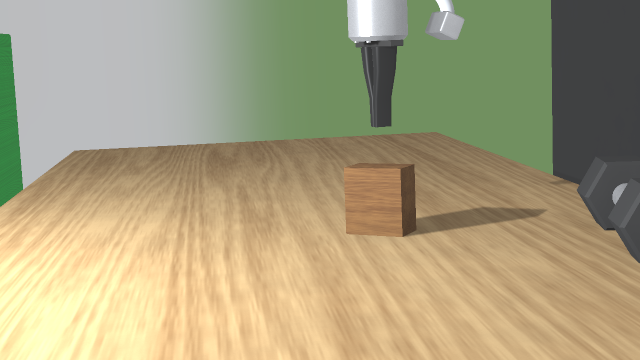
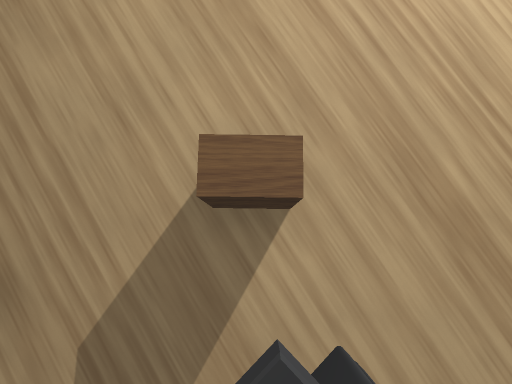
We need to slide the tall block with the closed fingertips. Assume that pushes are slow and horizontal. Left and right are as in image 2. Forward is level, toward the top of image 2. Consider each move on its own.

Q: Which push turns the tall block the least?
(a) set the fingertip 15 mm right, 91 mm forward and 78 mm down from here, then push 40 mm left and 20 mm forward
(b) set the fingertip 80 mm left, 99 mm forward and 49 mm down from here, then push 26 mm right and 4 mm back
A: (b)
